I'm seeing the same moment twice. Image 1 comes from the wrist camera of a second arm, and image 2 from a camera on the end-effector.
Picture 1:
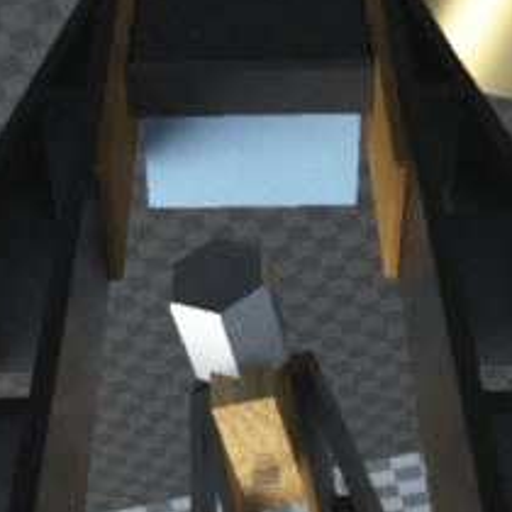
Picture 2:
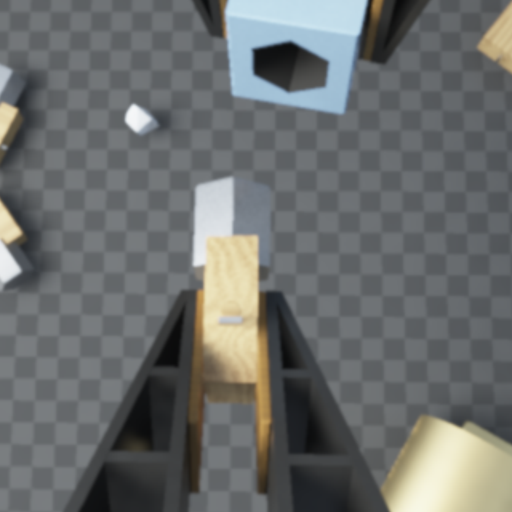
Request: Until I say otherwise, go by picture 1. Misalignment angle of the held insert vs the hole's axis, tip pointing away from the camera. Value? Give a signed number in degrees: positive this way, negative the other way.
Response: -1
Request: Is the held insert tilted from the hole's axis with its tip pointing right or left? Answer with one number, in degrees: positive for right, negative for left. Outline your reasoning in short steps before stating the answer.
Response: Tip at [216, 274]
30 mm back along its center line: [257, 393]
If it were straight, that would be at [221, 399]
The difference has a component of 36.3 px right
At about 5.79 px/mm, that's 36.3 / 5.79 = 6.3 mm
Its tail end leans asin(6.3 / 30) = 12° that way, so its tip points left
=> -12
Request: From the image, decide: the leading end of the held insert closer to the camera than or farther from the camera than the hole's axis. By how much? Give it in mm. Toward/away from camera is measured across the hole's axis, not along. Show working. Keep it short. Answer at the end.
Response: Picture 1: tip at [216, 274], hole at [251, 137]
Picture 2: tip at [233, 193], hole at [289, 68]
Let g be the gap along the axis, d the offset away from picture 1's camera, and s the offset to the right in picture 1
s ≈ -5.8 mm
In picture 1 it looks 21.6 mm out along the axis: 0.78 g - 0.62 d - 0.01 s = 21.6
In picture 2 it looks 27.0 mm out along the axis: 0.83 g + 0.55 d - 0.05 s = 27.0
Solving: g = 30.1 mm, d = 3.1 mm
=> Farther, 3.1 mm
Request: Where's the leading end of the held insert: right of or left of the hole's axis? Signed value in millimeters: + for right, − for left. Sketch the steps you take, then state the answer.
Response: Tip at [216, 274], hole at [251, 137]
Gap along the axis ≈ 30.0 mm
Pushed straight in, it lands at [210, 124]
Its miss has a component of 40.7 px left
Scale that way ≈ 7.0 px/mm
Offset = 40.7 / 7.0 = 5.8 mm
=> -5.8
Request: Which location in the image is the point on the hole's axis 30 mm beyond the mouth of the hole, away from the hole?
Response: [254, 288]
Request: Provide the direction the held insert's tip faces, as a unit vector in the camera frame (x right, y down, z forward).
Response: [-0.22, -0.81, -0.55]
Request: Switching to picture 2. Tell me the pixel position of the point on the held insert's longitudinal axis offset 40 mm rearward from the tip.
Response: [230, 379]
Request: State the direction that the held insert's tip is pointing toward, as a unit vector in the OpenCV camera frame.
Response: [0.02, -0.97, 0.23]
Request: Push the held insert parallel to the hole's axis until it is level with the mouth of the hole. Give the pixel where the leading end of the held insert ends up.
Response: [263, 72]
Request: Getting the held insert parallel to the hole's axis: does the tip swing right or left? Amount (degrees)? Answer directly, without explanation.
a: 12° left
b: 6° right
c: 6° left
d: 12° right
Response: d
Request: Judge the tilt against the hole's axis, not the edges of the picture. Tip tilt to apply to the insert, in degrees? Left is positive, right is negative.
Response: -12°
